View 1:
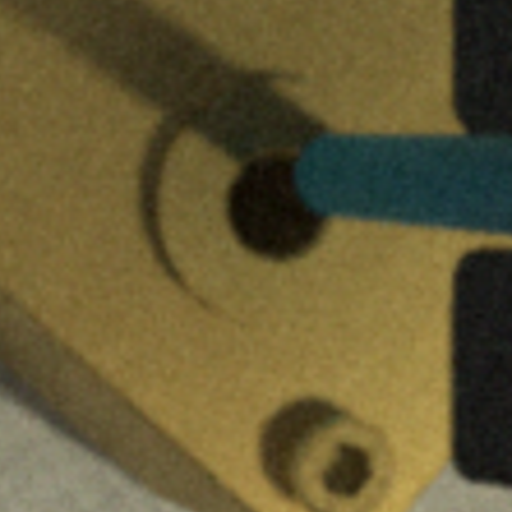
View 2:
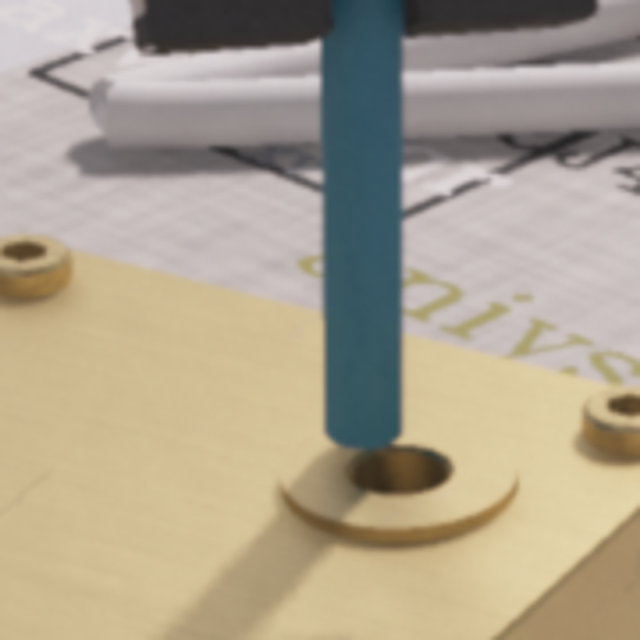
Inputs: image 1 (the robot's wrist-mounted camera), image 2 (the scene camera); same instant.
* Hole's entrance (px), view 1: (279, 204)
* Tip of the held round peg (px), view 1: (336, 175)
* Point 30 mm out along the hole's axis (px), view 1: (501, 208)
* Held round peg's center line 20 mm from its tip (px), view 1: (487, 184)
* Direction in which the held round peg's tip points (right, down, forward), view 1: [-0.14, -0.03, 0.99]
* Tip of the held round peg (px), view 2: (363, 431)
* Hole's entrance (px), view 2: (399, 470)
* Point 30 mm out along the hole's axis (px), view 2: (386, 29)
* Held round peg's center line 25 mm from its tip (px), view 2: (361, 64)
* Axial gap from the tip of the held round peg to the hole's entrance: 1 mm
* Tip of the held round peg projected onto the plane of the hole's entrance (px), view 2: (364, 451)
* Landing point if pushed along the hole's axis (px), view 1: (327, 175)
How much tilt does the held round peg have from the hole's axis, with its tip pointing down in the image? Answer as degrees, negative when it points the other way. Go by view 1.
-2
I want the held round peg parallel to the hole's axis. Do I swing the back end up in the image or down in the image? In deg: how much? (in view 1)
Up, 2 deg
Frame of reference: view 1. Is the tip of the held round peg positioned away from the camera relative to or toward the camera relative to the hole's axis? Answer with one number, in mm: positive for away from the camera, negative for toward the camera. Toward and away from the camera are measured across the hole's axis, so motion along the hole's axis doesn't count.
3
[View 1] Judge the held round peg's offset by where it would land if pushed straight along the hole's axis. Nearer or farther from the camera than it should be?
farther
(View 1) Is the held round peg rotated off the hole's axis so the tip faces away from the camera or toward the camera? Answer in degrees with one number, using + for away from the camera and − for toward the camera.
-1
